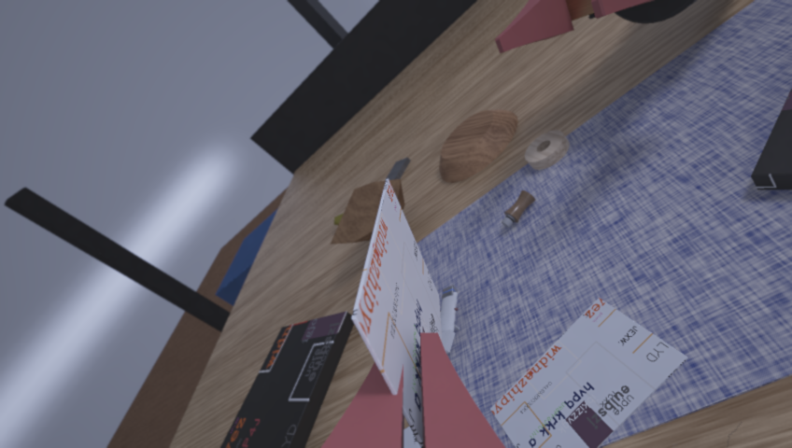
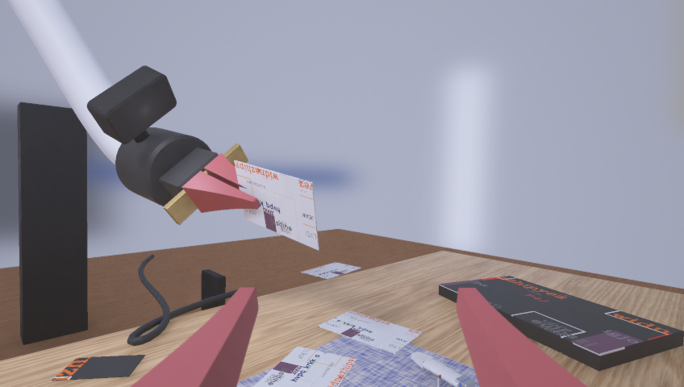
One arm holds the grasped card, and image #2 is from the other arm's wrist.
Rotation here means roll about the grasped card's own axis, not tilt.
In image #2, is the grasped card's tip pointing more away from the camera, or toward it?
toward
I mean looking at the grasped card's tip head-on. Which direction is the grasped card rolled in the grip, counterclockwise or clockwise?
clockwise
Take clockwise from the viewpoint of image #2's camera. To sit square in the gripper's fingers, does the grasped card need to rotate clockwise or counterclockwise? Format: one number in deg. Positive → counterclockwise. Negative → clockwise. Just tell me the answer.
21
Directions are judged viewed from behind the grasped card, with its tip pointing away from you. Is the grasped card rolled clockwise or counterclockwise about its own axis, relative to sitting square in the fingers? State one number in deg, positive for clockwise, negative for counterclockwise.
-21
